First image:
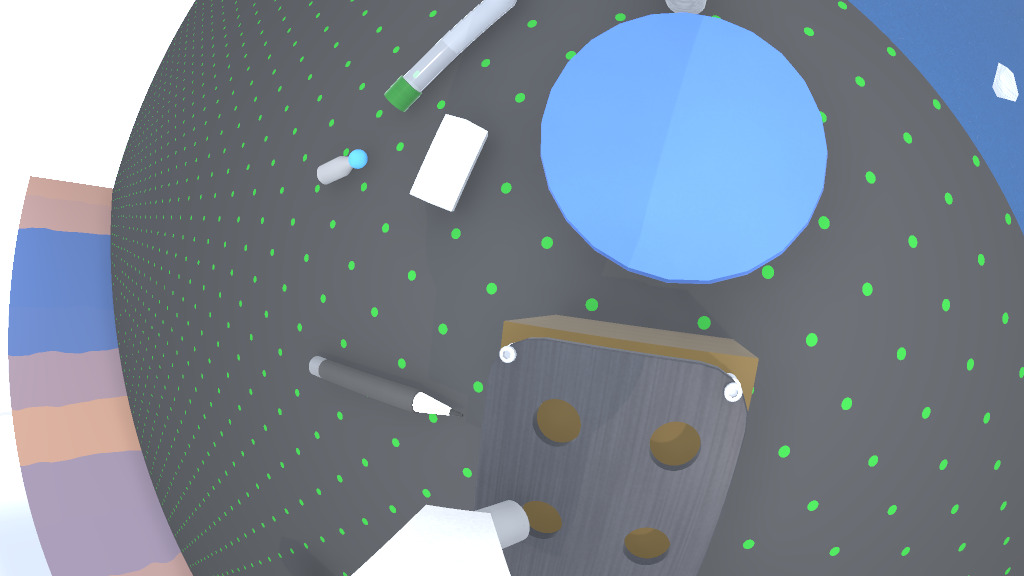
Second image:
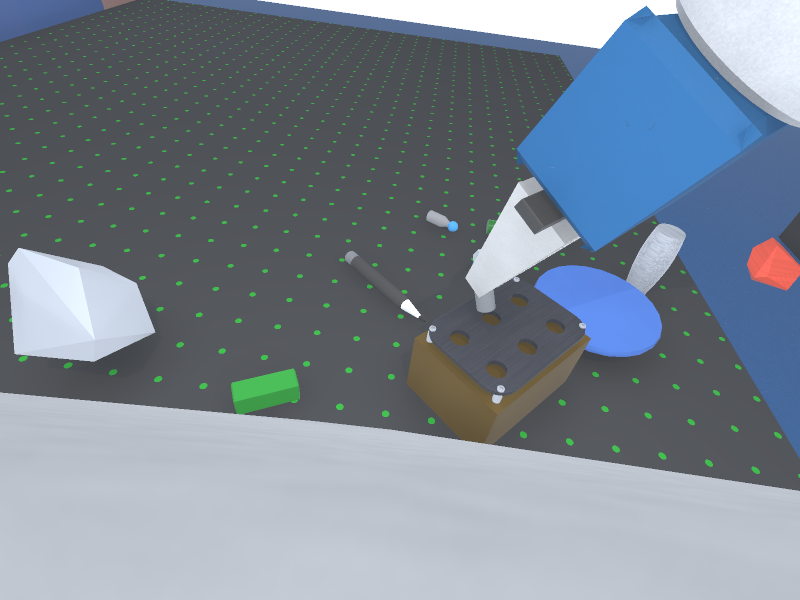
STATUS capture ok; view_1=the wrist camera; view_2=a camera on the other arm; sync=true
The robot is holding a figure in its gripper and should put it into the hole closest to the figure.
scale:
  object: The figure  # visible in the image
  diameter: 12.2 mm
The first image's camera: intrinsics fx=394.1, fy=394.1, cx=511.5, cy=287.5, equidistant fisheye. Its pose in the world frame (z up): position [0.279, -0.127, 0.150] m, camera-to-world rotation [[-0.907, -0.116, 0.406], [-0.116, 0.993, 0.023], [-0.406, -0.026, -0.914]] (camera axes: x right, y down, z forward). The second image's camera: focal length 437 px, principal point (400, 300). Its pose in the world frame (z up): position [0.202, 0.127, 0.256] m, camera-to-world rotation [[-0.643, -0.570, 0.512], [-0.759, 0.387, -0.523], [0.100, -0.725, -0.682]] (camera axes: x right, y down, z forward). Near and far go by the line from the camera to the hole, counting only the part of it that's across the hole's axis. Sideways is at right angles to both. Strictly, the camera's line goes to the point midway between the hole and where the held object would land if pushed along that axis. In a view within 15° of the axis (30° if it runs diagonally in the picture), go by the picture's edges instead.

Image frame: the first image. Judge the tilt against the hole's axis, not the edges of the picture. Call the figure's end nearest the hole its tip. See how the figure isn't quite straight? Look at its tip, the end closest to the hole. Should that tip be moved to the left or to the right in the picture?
Left
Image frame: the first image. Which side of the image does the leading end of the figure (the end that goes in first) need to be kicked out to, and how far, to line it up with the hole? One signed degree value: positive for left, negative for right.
23°
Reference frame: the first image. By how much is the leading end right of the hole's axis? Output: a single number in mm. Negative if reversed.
-5.3
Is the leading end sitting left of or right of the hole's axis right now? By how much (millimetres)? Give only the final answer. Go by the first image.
Left, 5.3 mm
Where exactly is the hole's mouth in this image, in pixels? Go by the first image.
(539, 520)
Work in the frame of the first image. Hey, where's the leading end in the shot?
(515, 520)
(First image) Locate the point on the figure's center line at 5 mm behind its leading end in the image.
(501, 525)
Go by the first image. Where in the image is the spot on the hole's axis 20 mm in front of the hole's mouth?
(509, 559)
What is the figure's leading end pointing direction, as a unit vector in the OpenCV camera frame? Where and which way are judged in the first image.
[0.76, 0.07, 0.65]
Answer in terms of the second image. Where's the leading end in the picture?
(486, 308)
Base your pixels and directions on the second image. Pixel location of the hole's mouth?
(491, 317)
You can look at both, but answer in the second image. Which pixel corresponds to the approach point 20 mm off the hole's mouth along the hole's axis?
(499, 295)
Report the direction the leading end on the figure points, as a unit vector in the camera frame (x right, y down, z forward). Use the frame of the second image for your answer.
[0.19, 0.90, 0.40]
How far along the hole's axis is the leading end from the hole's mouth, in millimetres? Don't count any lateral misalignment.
3.5 mm
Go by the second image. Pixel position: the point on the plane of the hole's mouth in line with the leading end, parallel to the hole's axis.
(485, 312)
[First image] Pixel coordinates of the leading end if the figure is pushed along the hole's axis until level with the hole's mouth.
(520, 514)
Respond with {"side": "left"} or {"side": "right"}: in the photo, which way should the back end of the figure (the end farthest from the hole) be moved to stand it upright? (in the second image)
{"side": "right"}
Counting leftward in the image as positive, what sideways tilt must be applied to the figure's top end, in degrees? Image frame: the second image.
-22°
